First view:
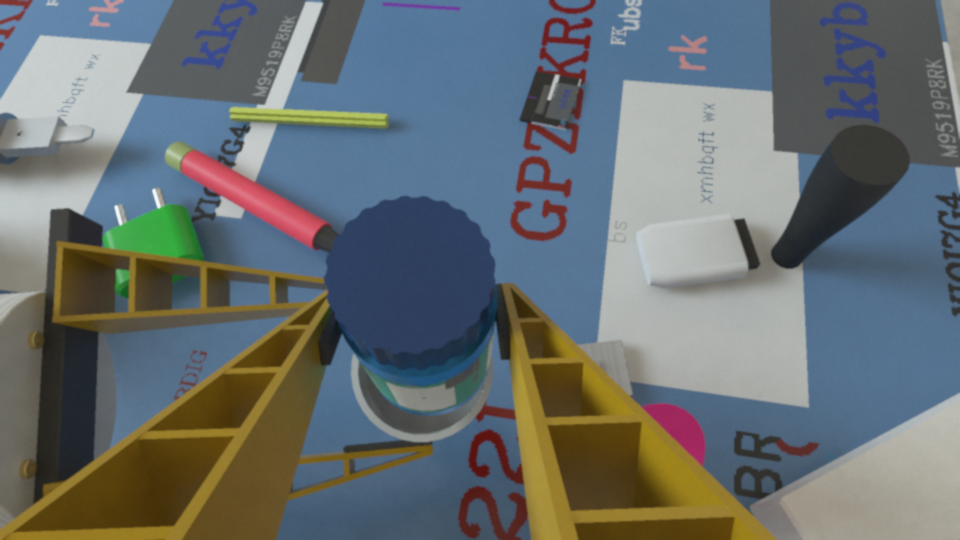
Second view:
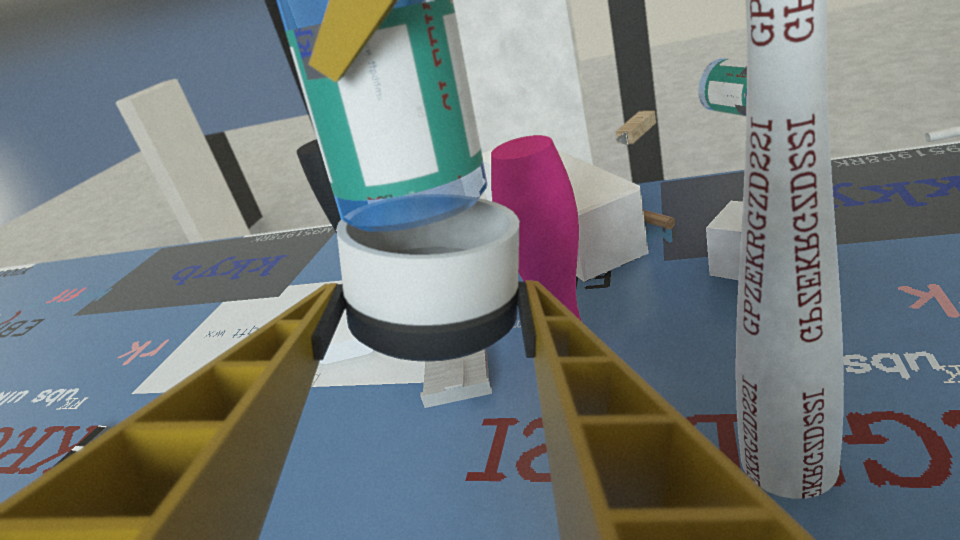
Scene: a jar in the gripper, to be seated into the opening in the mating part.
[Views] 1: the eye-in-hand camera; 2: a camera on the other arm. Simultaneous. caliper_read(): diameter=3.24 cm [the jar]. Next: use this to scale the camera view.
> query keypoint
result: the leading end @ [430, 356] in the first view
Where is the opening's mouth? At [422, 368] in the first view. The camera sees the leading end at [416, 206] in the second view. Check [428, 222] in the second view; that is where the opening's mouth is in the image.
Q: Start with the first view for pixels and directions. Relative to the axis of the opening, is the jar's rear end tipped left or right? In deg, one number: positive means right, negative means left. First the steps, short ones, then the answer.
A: Leading end at [430, 356]
50 mm back along its center line: [415, 292]
If it were straight, that would be at [412, 337]
The difference has a component of 1.8 px right
At about 5.17 px/mm, that's 1.8 / 5.17 = 0.3 mm
Its rear end leans asin(0.3 / 50) = 0° that way
Final answer: 0
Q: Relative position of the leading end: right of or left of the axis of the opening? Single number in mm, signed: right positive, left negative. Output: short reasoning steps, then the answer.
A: Leading end at [430, 356], opening at [422, 368]
Gap along the axis ≈ 2.7 mm
Pushed straight in, it lands at [431, 357]
Its miss has a component of 8.9 px right
Scale that way ≈ 3.65 px/mm
Offset = 8.9 / 3.65 = 2.4 mm
Final answer: 2.4
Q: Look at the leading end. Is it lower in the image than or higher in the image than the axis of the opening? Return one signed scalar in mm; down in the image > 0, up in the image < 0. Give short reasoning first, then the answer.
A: Leading end at [430, 356], opening at [422, 368]
Gap along the axis ≈ 2.7 mm
Pushed straight in, it lands at [431, 357]
Its miss has a component of 11.2 px up in the image
Scale that way ≈ 3.68 px/mm
Offset = 11.2 / 3.68 = 3.0 mm
Final answer: -3.0
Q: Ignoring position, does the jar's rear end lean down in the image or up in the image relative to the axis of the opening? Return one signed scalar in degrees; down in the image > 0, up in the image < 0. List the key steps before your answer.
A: Leading end at [430, 356]
50 mm back along its center line: [415, 292]
If it were straight, that would be at [412, 337]
The difference has a component of 45.9 px up in the image
At about 5.13 px/mm, that's 45.9 / 5.13 = 8.9 mm
Its rear end leans asin(8.9 / 50) = 10° that way, so its leading end points down in the image
Final answer: -10
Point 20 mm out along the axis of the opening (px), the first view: [415, 364]
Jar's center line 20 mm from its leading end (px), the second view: [394, 114]
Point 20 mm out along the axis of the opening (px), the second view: [424, 129]
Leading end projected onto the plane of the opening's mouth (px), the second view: [416, 218]
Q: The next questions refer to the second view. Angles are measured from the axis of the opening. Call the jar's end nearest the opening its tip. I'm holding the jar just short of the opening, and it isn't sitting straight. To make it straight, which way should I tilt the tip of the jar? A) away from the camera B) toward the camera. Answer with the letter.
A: A
